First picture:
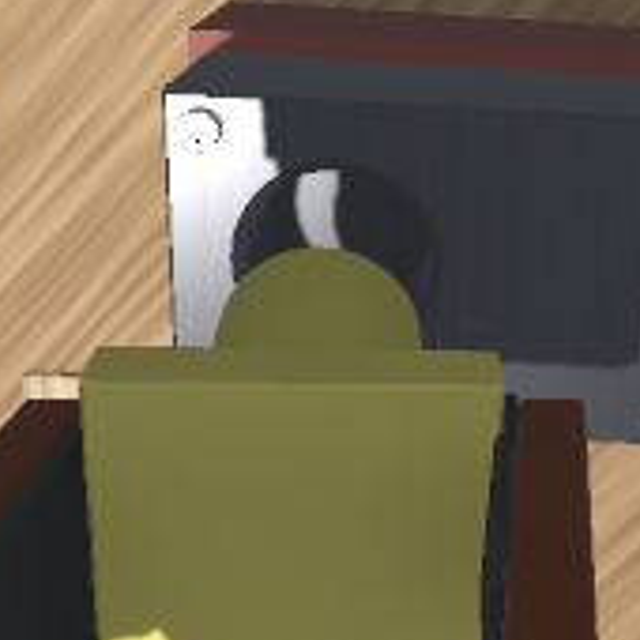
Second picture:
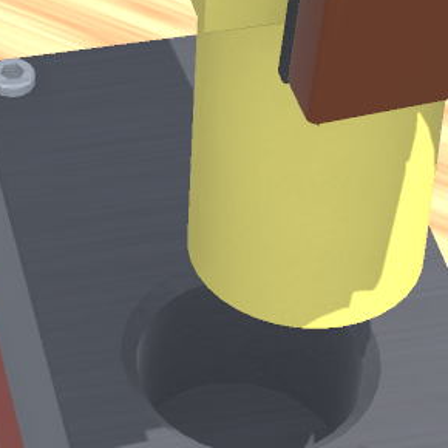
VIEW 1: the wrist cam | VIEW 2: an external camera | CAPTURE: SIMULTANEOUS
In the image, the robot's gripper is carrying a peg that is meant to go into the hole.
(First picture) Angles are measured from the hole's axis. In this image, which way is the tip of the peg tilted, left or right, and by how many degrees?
Left, 4 degrees
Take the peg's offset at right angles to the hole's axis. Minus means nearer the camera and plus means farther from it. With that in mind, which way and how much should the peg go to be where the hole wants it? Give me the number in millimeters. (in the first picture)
-5.2 mm
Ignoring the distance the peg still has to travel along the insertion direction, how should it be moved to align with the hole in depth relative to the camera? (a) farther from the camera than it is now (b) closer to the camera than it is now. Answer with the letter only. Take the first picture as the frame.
b
